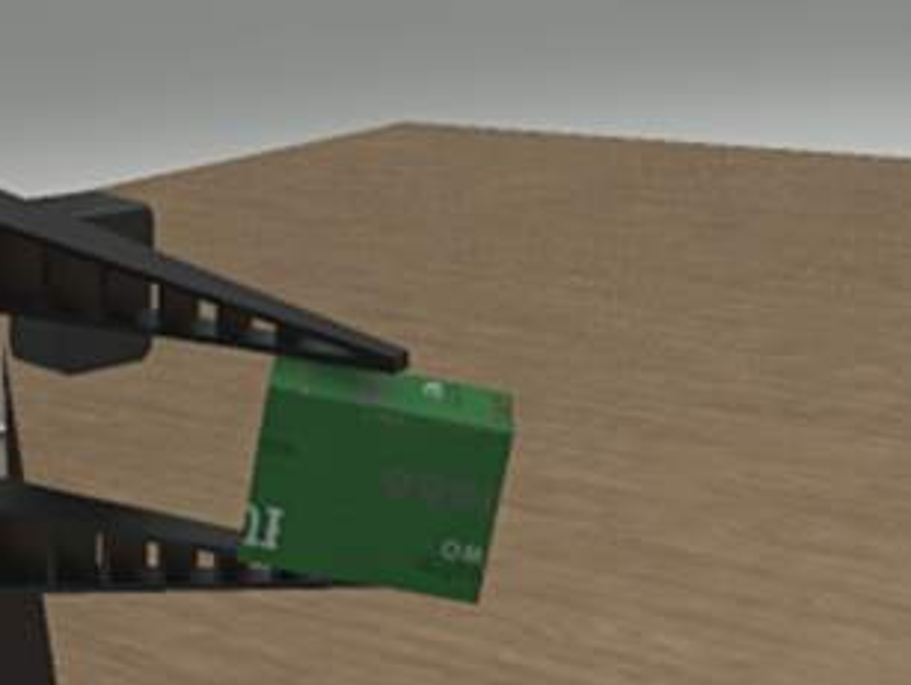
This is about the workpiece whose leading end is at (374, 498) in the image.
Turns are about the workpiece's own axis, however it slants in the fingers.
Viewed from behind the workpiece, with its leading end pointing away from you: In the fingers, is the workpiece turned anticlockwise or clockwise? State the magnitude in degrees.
anticlockwise, 8.3 degrees
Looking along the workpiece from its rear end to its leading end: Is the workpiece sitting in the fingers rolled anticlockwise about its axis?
yes
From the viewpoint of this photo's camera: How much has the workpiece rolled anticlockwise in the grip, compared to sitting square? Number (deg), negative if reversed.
-8.3
